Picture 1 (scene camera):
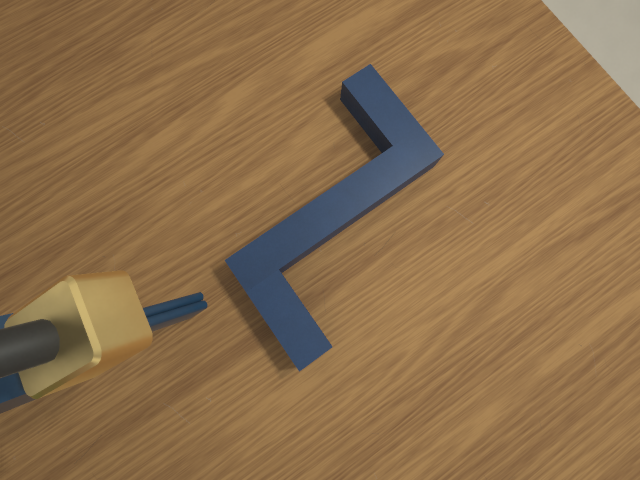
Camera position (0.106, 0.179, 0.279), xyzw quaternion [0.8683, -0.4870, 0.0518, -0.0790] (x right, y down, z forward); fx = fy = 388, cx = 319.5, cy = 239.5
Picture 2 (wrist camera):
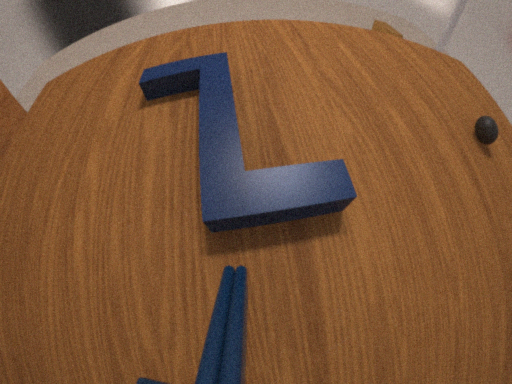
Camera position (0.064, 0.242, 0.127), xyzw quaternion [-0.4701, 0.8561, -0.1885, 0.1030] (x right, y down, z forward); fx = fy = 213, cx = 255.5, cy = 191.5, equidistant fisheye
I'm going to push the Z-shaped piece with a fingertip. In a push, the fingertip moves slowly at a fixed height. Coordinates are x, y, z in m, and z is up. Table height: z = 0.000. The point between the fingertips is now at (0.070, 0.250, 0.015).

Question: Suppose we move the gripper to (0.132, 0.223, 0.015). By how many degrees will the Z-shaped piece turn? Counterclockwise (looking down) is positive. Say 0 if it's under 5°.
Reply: 0
